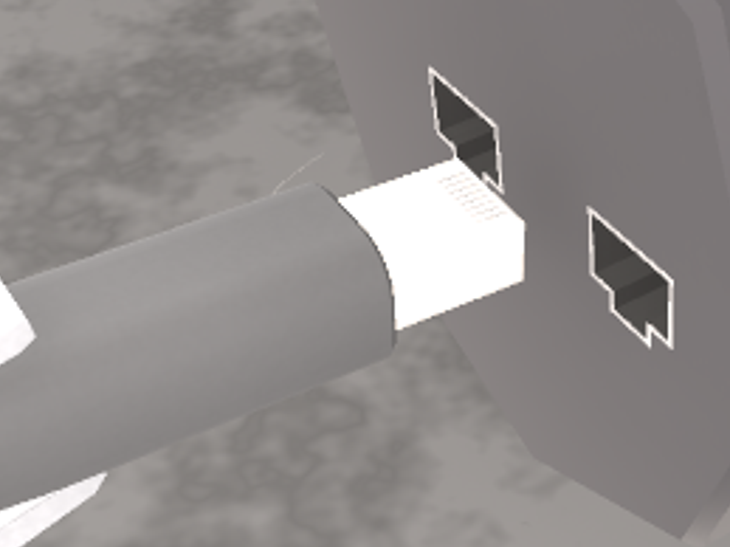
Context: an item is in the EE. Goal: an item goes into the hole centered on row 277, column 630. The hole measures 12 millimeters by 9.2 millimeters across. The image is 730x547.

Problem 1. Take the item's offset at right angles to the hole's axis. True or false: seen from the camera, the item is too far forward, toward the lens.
False
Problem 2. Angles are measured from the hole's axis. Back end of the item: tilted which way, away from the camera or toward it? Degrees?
Toward the camera, 3°
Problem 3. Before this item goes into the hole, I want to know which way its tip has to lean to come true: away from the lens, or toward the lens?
Toward the lens
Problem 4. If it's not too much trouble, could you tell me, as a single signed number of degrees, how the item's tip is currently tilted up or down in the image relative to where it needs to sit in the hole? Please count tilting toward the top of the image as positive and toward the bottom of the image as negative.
-3°
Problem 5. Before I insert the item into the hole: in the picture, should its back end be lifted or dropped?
Dropped
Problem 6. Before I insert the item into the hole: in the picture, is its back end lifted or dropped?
Lifted
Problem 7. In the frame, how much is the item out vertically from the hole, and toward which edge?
10.1 mm, toward the top edge
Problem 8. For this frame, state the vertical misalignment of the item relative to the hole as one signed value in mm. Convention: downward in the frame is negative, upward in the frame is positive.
+10.1 mm
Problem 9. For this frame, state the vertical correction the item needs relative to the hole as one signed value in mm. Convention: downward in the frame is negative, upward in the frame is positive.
-10.1 mm
